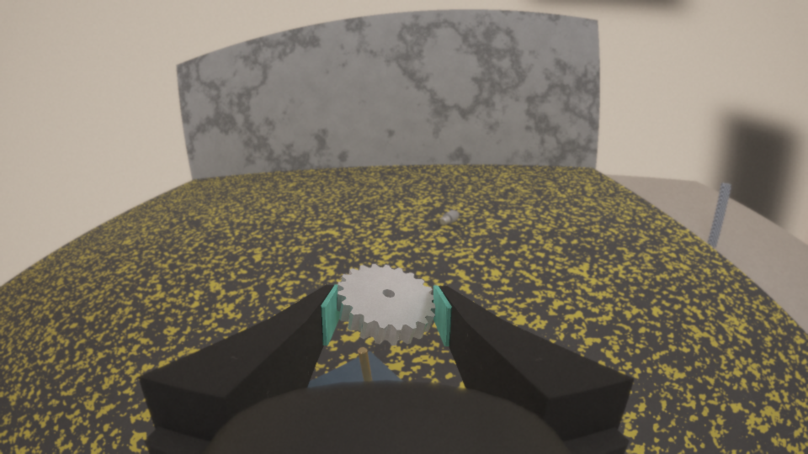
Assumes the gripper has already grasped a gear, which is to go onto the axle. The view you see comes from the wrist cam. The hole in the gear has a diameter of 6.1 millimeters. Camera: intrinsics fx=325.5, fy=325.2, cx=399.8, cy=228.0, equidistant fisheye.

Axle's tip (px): (362, 349)
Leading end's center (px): (384, 308)
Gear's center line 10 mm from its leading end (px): (388, 293)
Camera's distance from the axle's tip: 19.9 cm
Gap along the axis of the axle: 39 mm
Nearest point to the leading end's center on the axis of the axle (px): (353, 296)
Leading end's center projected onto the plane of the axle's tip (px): (390, 362)
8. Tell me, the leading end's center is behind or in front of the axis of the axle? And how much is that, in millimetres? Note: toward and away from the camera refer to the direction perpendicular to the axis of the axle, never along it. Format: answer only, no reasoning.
14 mm in front
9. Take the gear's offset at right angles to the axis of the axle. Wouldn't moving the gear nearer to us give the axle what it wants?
No
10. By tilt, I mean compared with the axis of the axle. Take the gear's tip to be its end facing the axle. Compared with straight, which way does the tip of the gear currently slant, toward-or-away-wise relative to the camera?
Away from the camera
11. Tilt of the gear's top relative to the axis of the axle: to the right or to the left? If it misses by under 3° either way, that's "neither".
Right
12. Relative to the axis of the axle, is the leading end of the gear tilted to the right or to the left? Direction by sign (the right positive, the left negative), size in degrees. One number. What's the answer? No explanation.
-15
